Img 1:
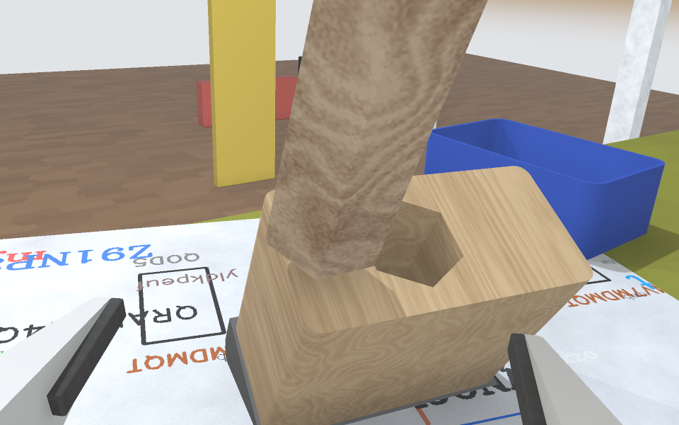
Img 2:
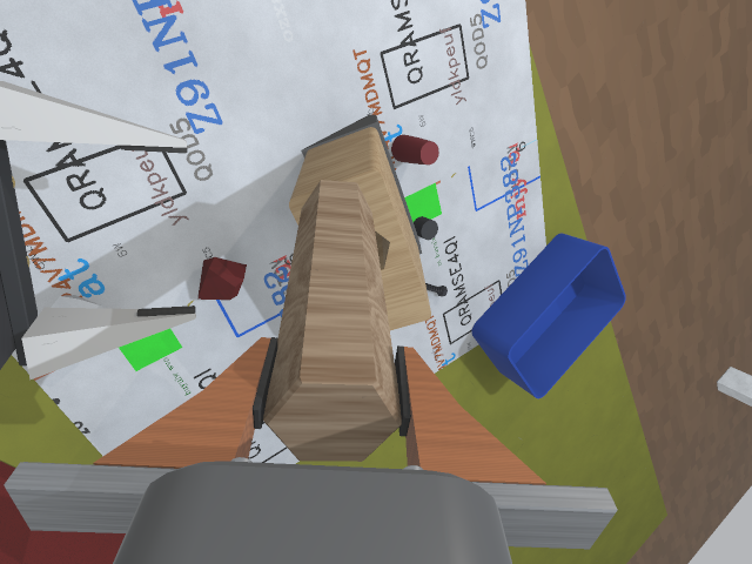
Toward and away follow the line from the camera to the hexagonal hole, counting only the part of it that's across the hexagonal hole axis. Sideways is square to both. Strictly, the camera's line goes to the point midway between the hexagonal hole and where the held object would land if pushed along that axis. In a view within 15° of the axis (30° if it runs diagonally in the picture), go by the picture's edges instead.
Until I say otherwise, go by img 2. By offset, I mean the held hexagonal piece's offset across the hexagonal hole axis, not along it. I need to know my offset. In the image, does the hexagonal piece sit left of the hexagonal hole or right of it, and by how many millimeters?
Left of it, 14.5 mm
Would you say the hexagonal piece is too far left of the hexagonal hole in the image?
Yes
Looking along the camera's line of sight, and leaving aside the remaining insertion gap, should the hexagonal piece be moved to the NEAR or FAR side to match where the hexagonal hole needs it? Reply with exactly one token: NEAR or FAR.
FAR
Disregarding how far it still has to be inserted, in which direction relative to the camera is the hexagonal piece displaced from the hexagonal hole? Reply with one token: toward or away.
toward
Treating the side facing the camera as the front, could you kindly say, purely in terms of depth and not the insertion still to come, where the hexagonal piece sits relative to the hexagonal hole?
In front of it
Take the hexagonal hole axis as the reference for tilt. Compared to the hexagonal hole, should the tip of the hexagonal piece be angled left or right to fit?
Right.
